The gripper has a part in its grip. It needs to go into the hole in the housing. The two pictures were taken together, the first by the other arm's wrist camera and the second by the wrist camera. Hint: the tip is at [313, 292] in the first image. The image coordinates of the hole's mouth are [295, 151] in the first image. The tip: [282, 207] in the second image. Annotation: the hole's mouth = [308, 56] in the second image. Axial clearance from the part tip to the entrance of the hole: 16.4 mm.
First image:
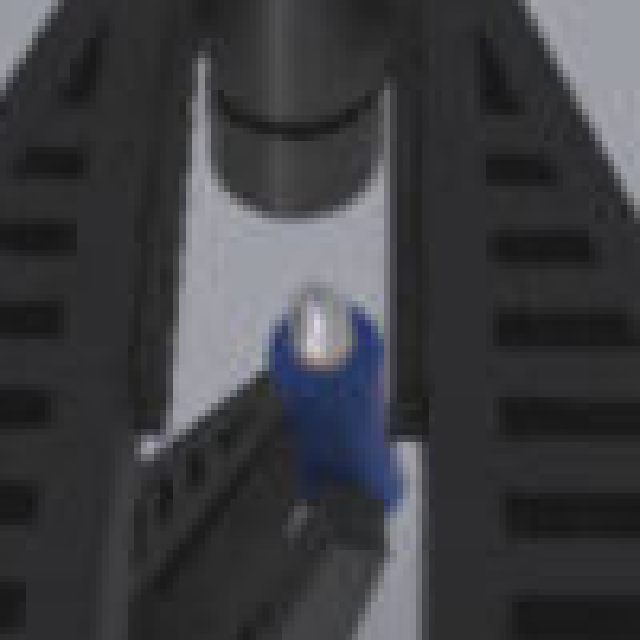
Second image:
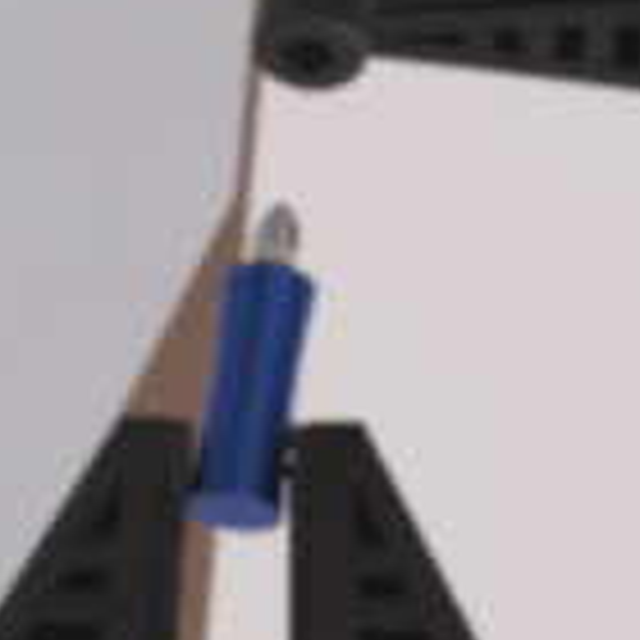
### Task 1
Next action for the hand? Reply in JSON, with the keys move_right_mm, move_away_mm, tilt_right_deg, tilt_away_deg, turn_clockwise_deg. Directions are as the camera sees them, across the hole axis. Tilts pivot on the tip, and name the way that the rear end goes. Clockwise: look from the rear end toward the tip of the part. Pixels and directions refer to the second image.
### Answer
{"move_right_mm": 0.2, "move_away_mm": -1.1, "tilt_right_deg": 0, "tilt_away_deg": -6, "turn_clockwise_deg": 0}
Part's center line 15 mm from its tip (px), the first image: [335, 402]
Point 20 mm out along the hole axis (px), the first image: [297, 325]
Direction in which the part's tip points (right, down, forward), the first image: [-0.08, -0.59, -0.80]
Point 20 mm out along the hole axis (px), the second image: [279, 234]
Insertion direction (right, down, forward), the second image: [0.13, -0.88, 0.46]
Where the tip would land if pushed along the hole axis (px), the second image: [304, 63]
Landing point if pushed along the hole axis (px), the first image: [313, 147]
